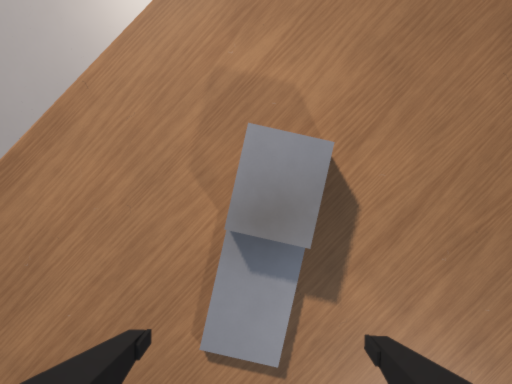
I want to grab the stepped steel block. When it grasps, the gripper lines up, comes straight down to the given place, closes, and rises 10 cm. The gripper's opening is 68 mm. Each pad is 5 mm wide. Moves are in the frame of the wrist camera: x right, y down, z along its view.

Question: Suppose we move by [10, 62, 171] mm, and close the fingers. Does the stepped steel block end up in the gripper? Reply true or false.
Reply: false

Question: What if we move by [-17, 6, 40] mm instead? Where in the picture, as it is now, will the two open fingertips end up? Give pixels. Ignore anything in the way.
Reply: [131, 322] and [299, 326]

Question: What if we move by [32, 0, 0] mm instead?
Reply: [252, 336] and [465, 341]

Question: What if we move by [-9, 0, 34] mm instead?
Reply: [147, 310] and [321, 315]

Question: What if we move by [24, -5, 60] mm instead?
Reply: [234, 283] and [387, 287]
